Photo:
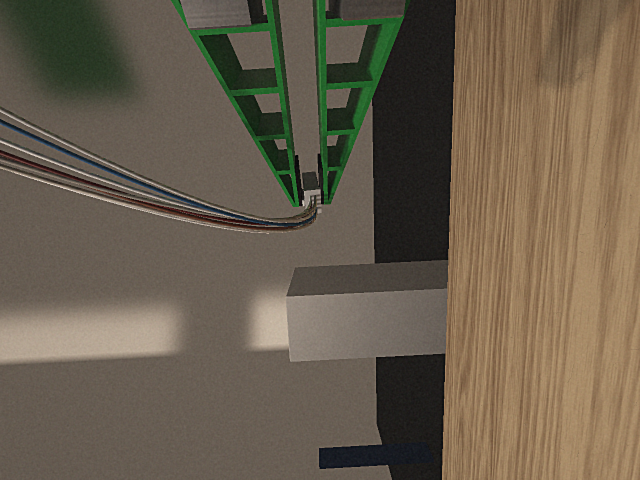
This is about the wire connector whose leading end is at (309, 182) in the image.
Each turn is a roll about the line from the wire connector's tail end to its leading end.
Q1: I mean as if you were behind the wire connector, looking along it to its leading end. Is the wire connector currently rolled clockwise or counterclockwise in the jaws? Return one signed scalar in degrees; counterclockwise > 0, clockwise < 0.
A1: 0
